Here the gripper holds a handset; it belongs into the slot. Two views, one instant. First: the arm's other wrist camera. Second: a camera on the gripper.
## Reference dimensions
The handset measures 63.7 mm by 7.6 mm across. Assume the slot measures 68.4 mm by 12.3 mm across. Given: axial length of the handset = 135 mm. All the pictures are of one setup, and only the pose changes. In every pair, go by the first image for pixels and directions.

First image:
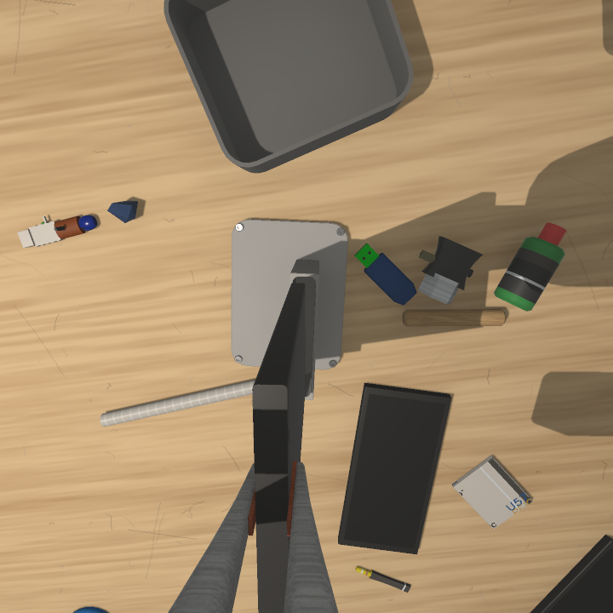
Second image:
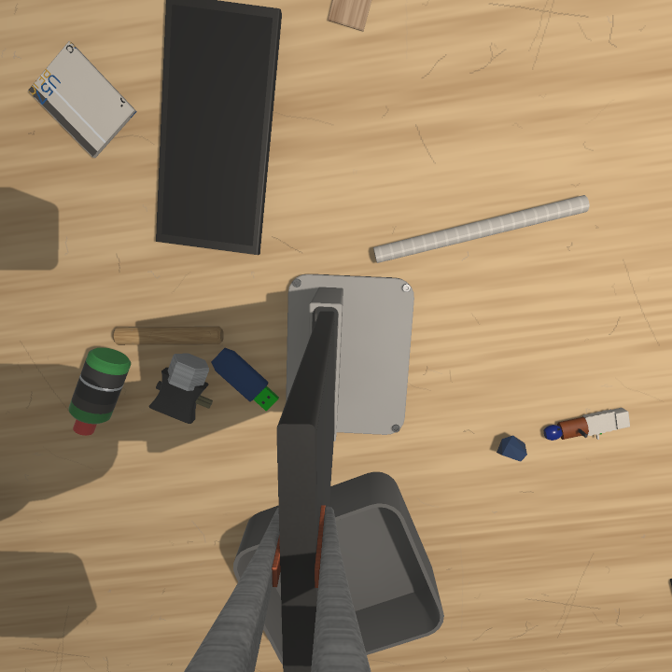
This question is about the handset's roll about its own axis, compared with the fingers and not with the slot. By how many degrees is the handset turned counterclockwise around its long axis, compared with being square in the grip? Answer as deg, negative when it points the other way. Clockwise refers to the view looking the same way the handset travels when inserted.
0

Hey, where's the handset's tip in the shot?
[298, 340]

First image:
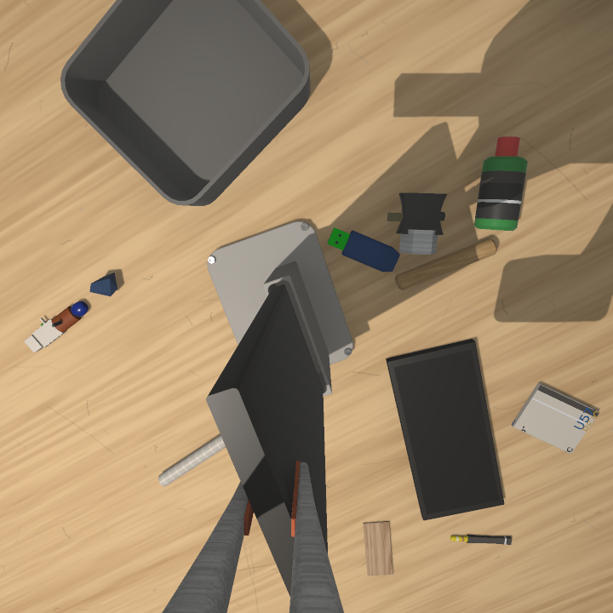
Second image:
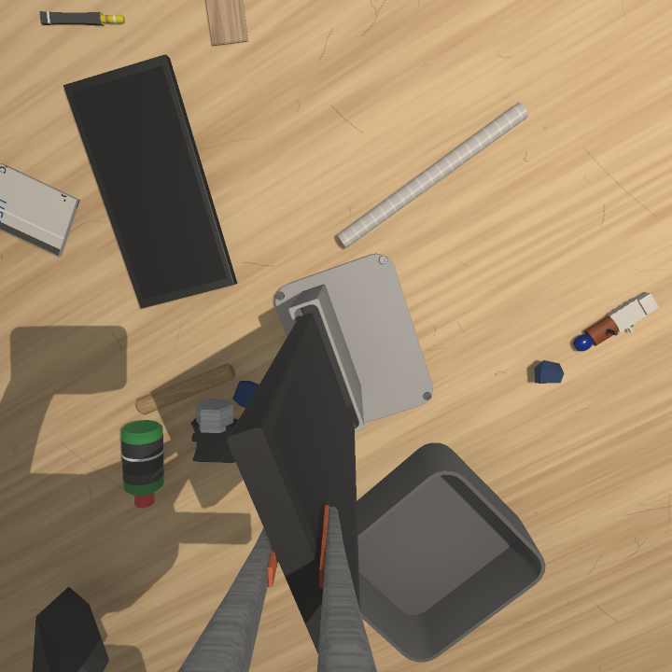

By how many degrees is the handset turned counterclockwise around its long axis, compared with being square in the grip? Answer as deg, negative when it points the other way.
19

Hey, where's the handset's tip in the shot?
[298, 340]

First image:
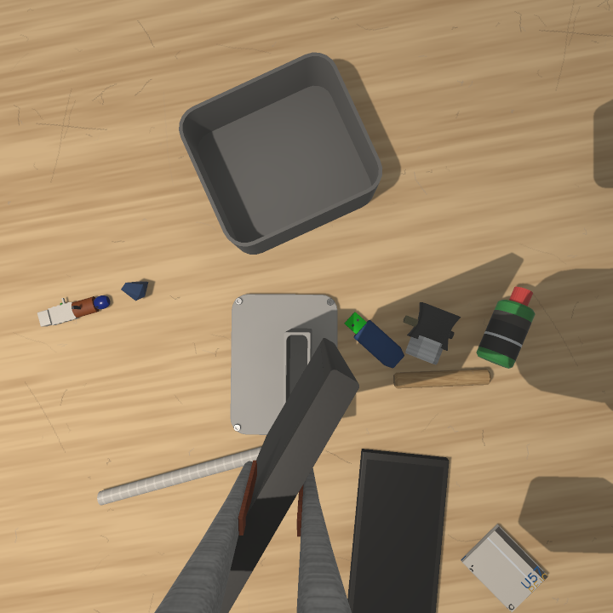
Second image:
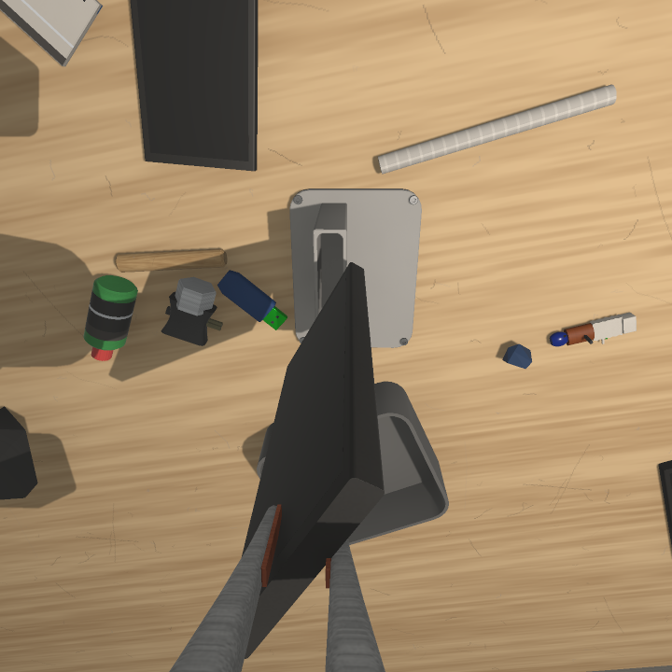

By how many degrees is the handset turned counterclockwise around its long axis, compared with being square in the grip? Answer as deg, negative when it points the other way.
-30

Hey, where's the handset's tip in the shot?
[300, 390]
